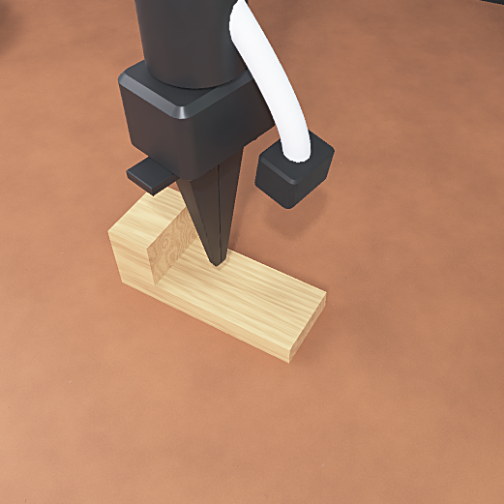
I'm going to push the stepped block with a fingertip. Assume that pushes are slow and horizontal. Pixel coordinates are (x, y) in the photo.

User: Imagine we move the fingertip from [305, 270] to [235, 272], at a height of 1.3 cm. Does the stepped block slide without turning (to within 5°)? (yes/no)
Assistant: no
